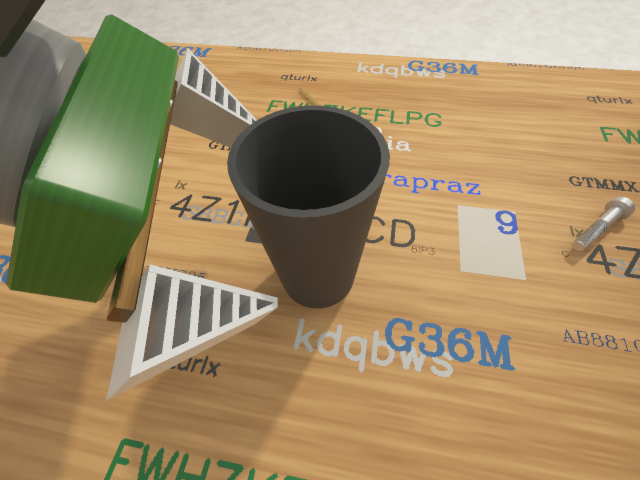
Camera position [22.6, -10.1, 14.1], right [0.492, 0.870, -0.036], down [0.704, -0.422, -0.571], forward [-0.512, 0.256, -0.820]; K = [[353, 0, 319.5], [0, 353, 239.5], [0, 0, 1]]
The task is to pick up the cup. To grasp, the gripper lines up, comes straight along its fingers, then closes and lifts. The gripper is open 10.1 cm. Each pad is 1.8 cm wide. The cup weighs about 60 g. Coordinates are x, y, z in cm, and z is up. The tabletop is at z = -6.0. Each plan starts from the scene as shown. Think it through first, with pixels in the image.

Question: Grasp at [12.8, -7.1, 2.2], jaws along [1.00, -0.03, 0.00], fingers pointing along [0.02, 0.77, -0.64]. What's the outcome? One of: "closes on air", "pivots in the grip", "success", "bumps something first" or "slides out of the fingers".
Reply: Open fingertips: [240, 143] and [337, 300]
Their height above the table: 8.2 cm
Way in: clear.
The fingers overlap it by 2.5 cm from their tips.
Width at the pads: 5.7 cm
Once gripped, the pads press on it about 20° from head-on.
Weight: about 60 g
Center of mass: [314, 229]
The pads can hold that.
Answer: success

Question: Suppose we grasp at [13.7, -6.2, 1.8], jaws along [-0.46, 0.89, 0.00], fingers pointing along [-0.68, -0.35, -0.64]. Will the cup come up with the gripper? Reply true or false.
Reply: Open fingertips: [233, 310] and [363, 153]
Their height above the table: 7.8 cm
Way in: clear.
The fingers overlap it by 3.5 cm from their tips.
Width at the pads: 6.3 cm
Once gripped, the pads press on it about 10° from head-on.
Weight: about 60 g
Center of mass: [314, 229]
The pads can hold that.
Answer: true
